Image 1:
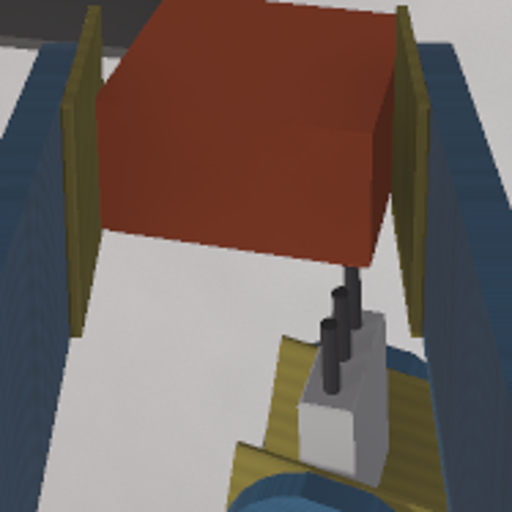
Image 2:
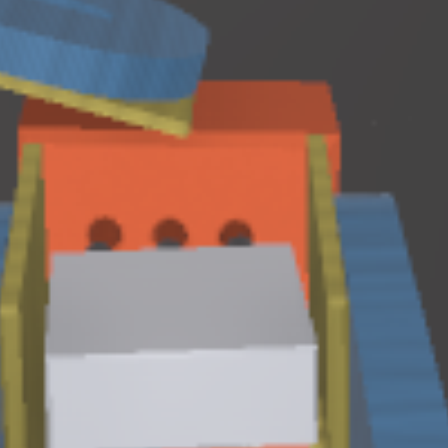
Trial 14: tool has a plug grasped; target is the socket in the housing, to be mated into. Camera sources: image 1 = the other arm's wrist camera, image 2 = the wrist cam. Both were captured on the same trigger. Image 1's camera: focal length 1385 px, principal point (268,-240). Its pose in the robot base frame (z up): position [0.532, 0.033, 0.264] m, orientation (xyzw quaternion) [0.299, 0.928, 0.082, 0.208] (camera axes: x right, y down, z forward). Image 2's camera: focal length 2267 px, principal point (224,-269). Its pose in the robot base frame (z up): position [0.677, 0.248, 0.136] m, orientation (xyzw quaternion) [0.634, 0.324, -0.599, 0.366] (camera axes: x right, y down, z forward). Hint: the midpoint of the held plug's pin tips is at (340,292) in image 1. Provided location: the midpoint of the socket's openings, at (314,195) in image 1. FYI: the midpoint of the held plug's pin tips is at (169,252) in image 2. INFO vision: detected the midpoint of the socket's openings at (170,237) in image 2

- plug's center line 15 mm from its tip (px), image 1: (344,402)
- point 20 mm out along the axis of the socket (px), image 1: (314,348)
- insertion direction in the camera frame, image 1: [-0.01, -0.96, -0.29]
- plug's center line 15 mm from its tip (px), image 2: (175,323)
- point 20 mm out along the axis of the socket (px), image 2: (170,334)
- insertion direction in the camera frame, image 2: [-0.02, -0.11, 0.99]
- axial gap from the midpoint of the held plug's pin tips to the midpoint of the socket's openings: 11.8 mm
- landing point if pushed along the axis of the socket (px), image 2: (169,199)
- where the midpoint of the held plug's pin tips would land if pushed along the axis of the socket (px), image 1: (341,199)
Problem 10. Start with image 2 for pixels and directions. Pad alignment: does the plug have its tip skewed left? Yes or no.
yes
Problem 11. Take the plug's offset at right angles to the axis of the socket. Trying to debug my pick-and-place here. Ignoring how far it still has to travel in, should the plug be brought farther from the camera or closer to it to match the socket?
Farther
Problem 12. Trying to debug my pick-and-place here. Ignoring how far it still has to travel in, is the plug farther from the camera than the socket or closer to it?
Closer
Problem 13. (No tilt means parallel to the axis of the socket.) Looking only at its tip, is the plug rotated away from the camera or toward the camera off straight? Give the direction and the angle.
Away from the camera, 2°
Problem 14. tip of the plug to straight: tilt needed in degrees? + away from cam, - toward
-2°
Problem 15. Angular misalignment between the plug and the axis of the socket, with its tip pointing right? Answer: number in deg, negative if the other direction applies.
-2
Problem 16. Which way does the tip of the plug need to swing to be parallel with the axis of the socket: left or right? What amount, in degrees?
2° right
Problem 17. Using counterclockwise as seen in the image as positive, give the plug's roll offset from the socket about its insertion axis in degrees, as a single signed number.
3
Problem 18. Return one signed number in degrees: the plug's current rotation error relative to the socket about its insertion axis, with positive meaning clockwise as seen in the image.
-3
